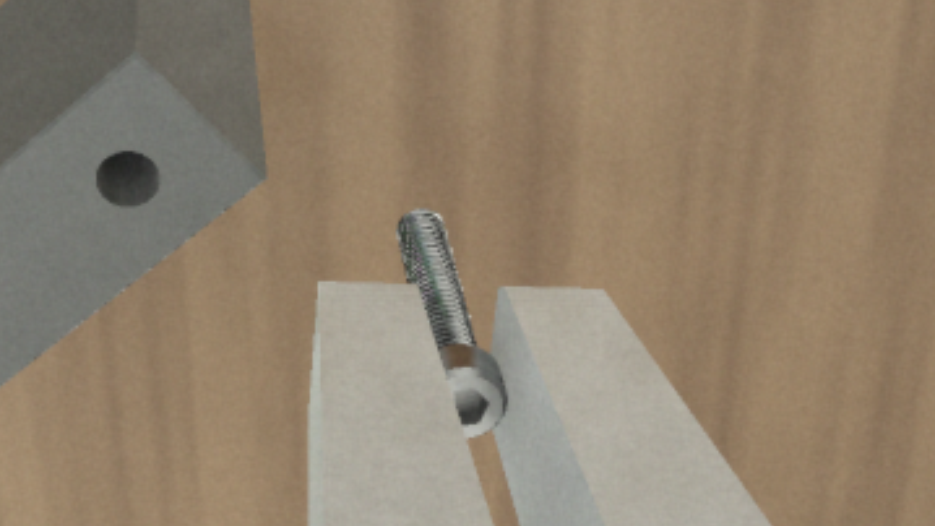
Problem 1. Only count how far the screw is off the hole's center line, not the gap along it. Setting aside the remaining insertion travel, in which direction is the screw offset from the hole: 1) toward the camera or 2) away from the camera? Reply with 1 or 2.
2
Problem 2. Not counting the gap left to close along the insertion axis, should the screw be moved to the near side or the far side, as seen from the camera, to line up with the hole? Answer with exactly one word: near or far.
near
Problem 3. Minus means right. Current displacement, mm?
-22.7 mm
